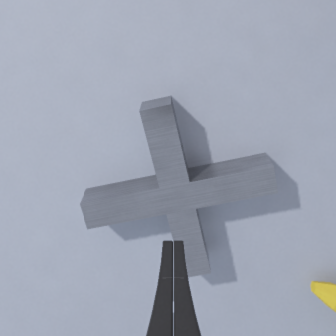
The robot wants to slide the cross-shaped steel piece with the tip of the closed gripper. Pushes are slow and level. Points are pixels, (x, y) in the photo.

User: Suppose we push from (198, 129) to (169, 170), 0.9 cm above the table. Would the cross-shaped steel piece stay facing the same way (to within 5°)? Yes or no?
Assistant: No
